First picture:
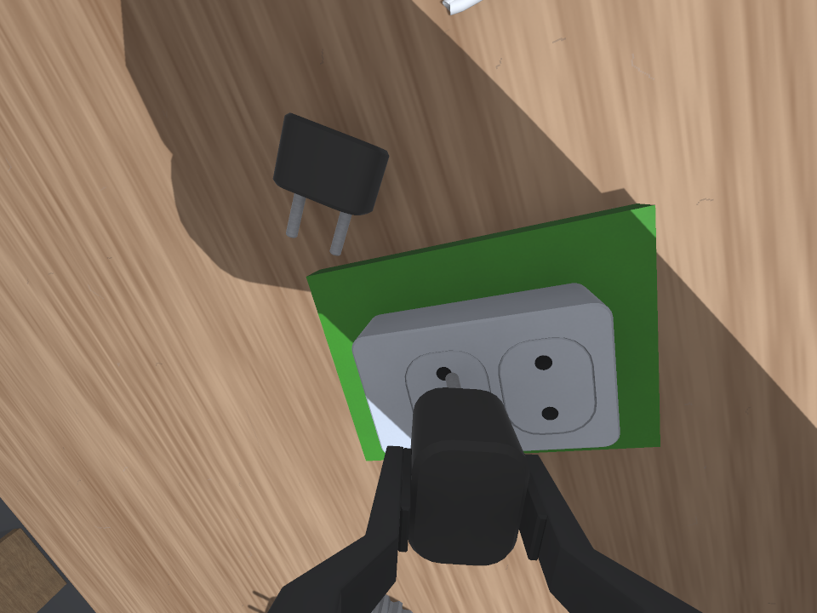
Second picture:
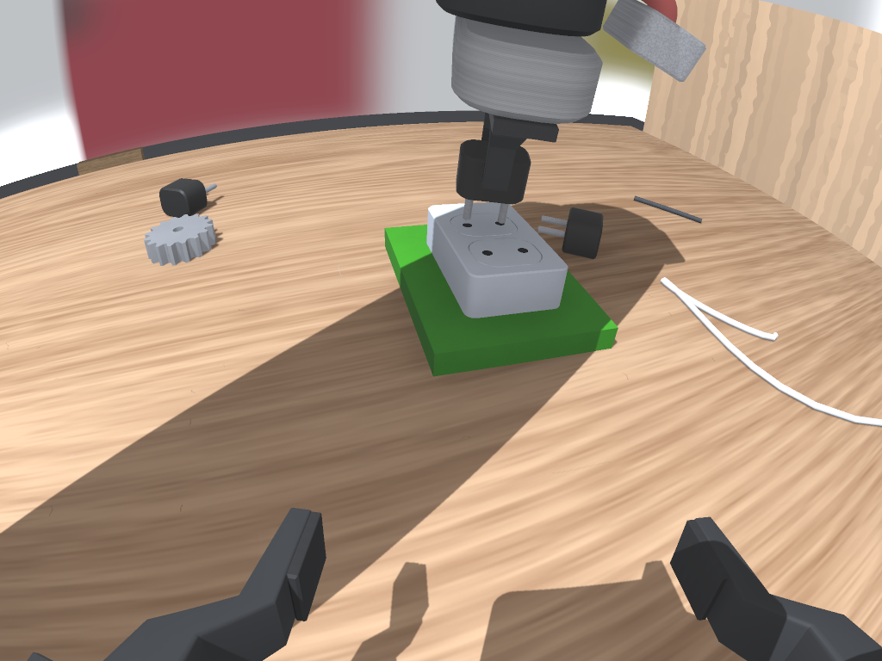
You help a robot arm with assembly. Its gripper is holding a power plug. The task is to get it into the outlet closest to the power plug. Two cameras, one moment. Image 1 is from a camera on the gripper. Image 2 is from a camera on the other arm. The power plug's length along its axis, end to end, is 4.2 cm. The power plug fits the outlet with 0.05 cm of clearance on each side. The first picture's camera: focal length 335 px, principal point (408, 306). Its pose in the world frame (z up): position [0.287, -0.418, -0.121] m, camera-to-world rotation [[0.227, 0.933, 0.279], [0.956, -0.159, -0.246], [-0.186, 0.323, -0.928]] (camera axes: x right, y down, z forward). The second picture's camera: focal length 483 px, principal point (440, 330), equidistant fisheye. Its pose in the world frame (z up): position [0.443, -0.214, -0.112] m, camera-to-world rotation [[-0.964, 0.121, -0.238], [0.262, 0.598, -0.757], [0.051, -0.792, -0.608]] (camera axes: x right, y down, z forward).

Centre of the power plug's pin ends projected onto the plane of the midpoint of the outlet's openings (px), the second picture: (483, 224)
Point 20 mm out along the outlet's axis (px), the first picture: (444, 437)
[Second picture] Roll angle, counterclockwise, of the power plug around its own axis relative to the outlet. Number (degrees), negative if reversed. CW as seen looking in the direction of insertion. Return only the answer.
-16
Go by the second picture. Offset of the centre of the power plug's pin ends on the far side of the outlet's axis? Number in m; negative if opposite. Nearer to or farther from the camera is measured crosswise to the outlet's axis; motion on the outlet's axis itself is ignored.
-0.0002
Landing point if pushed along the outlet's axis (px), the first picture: (449, 398)
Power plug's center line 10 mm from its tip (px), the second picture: (486, 204)
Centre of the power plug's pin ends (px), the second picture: (484, 220)
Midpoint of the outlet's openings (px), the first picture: (449, 397)
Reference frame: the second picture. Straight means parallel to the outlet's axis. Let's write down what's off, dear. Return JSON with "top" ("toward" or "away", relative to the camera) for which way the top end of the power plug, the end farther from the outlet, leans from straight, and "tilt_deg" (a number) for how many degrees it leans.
{"top": "toward", "tilt_deg": 9}
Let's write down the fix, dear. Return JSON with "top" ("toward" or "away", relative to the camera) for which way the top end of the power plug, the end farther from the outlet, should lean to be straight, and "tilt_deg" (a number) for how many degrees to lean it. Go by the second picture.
{"top": "away", "tilt_deg": 9}
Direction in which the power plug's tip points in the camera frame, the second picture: [-0.09, 0.68, 0.73]
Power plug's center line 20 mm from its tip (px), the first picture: (455, 442)
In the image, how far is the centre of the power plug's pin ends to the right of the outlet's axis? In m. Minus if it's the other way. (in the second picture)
-0.0001
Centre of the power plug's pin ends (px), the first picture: (449, 402)
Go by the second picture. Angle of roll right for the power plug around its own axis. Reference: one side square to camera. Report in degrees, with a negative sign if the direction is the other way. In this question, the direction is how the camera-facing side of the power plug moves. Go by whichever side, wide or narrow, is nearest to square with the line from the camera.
8
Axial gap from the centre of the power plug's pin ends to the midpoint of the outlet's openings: 0.0026 m
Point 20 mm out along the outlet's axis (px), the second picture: (487, 190)
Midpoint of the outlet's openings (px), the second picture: (483, 224)
